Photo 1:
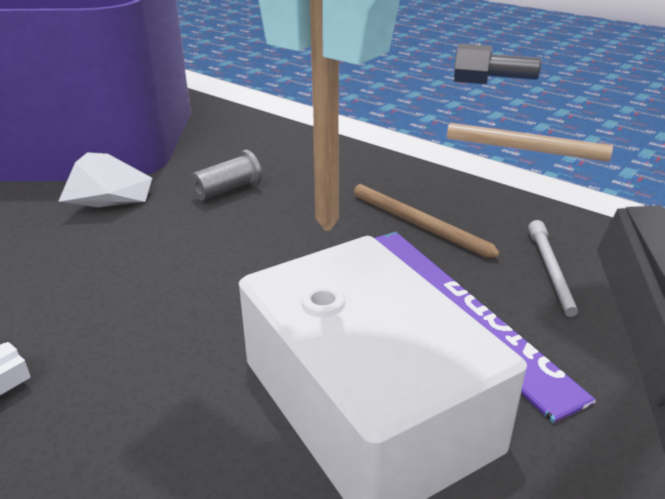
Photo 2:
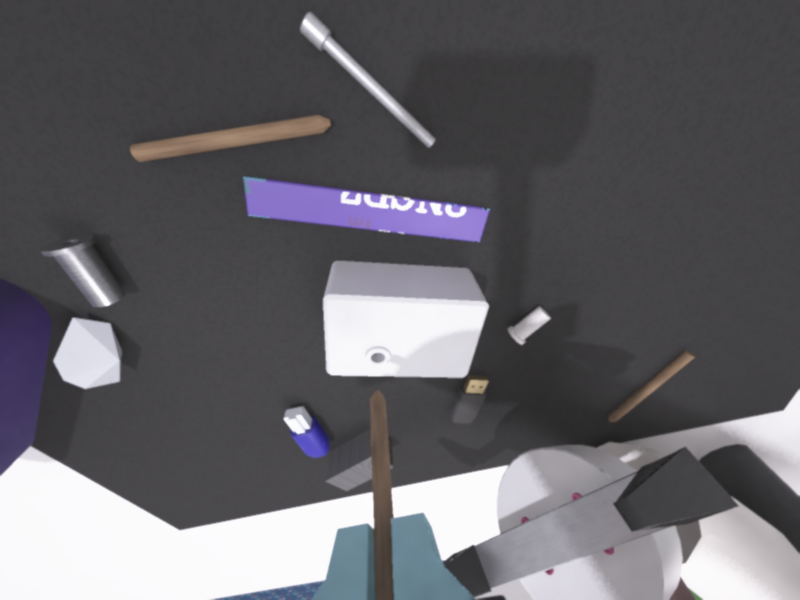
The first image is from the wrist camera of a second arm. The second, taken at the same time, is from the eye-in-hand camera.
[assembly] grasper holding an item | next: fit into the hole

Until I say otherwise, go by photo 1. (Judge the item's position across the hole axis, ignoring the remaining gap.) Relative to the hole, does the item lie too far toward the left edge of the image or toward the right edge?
It lies too far toward the right edge.

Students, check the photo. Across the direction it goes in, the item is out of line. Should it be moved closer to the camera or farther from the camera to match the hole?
Closer

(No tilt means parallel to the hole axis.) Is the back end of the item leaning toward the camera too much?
Yes

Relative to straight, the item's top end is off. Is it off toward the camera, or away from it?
toward

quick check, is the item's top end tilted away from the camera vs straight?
no
